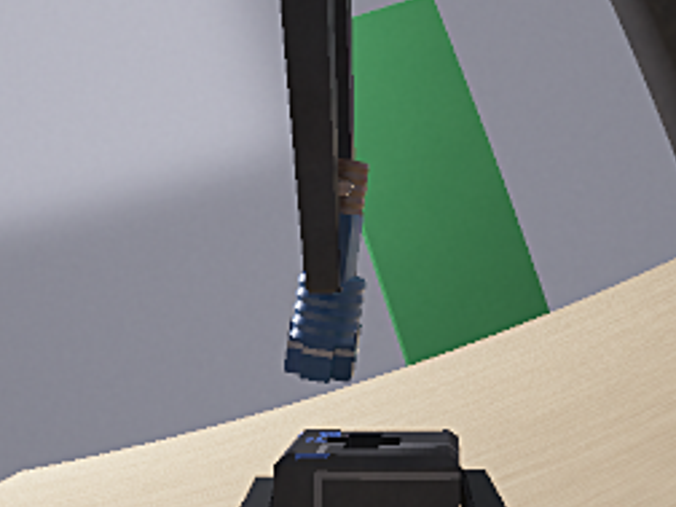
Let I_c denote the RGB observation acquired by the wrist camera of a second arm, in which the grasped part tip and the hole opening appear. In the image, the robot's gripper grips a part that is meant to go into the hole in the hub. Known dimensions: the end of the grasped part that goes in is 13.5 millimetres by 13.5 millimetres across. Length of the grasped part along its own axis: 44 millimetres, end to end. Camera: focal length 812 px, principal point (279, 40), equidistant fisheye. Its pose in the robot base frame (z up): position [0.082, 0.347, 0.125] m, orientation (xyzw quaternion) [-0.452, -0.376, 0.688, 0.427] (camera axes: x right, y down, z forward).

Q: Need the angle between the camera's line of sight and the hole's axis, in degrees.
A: 76°

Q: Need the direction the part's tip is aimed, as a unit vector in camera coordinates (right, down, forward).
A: [-0.14, 0.97, -0.18]

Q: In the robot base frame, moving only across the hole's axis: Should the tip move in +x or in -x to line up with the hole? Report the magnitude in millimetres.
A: +x, 7.0 mm

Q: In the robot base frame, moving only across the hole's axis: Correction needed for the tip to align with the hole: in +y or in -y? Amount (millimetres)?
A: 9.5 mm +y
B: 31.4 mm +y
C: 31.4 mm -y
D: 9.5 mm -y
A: A

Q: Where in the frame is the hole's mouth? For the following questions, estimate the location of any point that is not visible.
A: (363, 440)

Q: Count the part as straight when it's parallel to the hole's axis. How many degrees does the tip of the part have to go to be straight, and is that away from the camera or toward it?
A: 4°, toward the camera

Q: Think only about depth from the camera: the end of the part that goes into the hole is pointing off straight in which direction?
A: Away from the camera

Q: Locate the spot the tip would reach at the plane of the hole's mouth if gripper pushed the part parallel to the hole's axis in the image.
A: (318, 431)

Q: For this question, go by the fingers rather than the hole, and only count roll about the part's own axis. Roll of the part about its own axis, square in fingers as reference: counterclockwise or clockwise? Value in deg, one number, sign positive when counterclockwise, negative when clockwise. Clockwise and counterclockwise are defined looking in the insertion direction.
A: 0

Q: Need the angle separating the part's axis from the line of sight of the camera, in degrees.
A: 77°

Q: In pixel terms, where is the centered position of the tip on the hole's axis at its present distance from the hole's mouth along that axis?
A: (363, 381)

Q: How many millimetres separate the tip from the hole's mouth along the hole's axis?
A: 12.0 mm

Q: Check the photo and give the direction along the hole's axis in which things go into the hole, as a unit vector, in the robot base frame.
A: [0.00, -0.31, -0.95]

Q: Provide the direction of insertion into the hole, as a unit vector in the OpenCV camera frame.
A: [0.00, 0.97, -0.25]

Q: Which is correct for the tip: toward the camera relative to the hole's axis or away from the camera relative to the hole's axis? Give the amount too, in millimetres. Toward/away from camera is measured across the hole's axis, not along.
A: Unclear from this view: somewhere between 2.0 mm away and 12.0 mm away. A closer look or another angle would help.

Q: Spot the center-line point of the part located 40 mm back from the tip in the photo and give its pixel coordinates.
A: (346, 179)

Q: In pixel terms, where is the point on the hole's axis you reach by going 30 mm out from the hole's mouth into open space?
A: (363, 288)

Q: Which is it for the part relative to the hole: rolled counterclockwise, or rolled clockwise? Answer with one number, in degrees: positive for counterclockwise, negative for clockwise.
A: 0
